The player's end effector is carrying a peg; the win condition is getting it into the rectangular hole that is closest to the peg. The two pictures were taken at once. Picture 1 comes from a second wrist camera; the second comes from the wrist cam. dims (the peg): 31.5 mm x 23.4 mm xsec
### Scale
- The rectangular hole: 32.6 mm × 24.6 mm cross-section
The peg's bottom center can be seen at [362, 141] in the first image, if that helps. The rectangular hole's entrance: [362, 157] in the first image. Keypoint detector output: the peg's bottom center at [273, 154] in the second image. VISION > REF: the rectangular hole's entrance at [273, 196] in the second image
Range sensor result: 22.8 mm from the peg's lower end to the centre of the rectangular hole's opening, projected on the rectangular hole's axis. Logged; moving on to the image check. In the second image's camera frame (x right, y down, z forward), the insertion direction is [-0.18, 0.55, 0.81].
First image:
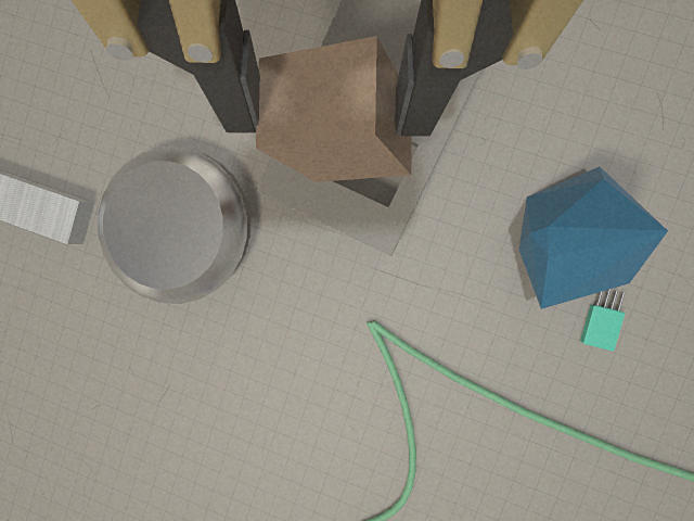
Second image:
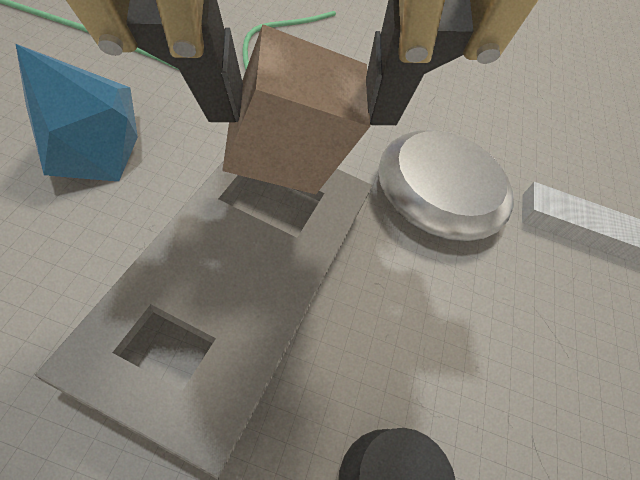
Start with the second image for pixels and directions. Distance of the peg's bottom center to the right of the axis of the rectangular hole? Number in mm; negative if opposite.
-2.0

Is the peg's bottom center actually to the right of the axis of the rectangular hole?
no

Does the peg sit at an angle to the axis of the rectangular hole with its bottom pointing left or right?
left

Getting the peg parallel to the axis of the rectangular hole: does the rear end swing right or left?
left

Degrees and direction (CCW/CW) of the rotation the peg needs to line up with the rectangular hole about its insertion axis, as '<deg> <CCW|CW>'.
26 CW

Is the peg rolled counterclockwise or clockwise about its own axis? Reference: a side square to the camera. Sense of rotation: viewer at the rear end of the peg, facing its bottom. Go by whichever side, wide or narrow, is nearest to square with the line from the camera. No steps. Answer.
counterclockwise

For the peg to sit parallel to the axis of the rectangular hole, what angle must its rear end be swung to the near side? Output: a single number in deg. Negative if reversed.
-7

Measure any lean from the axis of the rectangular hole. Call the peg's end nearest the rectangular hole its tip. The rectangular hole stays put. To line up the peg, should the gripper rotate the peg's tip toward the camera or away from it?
Rotate the tip 7° toward the camera.

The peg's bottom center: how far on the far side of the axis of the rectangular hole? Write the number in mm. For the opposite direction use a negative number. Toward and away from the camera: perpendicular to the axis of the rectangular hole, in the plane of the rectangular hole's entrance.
-1.1

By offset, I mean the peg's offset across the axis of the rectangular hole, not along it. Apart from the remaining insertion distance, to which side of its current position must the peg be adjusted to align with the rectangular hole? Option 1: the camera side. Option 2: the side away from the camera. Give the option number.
2
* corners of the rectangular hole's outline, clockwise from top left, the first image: [336, 107], [418, 144], [388, 207], [308, 170]
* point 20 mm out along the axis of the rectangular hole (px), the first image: [356, 147]
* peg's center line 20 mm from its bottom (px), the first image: [338, 118]
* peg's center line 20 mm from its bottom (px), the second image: [294, 115]
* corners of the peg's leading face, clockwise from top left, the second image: [230, 113], [316, 139], [315, 194], [222, 171]
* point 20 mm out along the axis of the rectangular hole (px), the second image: [278, 158]
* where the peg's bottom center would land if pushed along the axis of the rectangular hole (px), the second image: [267, 197]
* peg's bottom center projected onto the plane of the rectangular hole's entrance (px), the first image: [368, 154]

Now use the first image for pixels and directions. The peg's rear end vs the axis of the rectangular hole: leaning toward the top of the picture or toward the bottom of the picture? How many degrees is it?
7 deg up

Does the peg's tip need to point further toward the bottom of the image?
No
